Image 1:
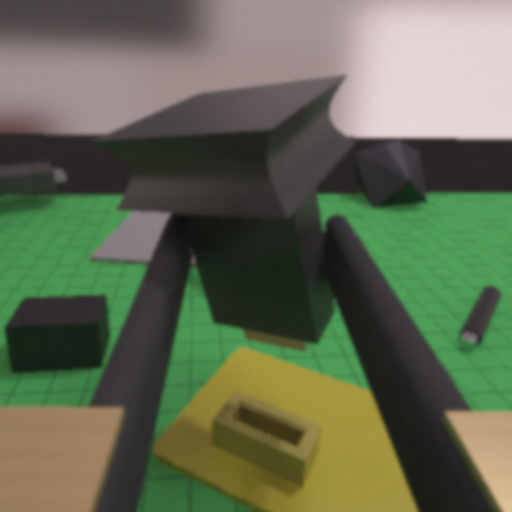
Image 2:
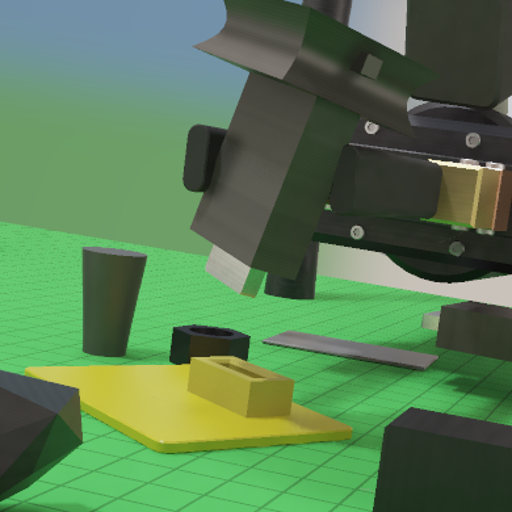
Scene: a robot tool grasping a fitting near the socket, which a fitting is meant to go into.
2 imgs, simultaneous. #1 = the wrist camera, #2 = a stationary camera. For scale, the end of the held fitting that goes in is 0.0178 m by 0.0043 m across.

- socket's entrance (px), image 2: (241, 368)
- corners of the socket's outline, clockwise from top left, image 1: (240, 402), (304, 429), (296, 444), (230, 415)
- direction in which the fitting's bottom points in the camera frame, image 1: [0.20, 0.90, 0.39]
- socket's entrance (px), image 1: (267, 422)

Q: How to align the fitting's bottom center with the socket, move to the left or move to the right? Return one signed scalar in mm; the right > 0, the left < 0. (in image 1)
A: -2

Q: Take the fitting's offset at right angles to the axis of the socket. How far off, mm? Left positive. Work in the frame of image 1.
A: -2 mm
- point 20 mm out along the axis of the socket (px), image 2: (252, 286)
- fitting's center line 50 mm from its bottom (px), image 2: (308, 81)

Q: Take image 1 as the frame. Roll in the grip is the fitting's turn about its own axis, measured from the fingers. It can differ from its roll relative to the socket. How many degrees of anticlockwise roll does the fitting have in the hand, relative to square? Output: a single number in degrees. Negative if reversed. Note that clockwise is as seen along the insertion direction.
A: -30
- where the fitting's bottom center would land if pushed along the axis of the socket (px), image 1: (274, 402)
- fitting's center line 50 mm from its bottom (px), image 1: (237, 162)
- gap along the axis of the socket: 20 mm

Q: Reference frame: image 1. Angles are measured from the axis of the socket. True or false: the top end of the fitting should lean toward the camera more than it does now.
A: False

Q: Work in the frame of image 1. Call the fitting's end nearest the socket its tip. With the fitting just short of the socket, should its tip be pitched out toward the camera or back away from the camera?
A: Out toward the camera
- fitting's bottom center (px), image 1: (278, 340)

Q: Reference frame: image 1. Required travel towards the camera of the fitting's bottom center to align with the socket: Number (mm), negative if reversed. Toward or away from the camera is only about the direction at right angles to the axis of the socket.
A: 7
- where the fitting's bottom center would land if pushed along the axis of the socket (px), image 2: (218, 369)
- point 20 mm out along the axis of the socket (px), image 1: (270, 358)

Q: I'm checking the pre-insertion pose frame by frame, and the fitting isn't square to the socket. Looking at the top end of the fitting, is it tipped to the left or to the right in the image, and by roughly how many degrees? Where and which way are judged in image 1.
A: To the left, about 13°

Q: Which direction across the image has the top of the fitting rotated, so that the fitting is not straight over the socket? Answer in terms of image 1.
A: Left

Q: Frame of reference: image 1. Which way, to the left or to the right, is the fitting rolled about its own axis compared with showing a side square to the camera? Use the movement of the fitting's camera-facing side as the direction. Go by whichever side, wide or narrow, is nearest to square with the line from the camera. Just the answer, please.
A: left
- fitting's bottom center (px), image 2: (229, 284)

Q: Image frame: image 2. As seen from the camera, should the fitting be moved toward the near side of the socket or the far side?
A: far

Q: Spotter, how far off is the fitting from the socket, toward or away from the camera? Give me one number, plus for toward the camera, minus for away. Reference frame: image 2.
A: +5 mm
